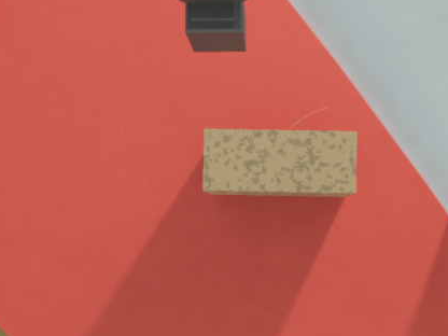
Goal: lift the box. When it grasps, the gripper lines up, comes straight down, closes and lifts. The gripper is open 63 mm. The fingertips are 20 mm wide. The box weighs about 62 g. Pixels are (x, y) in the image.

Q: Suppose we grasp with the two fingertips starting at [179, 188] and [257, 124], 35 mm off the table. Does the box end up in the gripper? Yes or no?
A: No
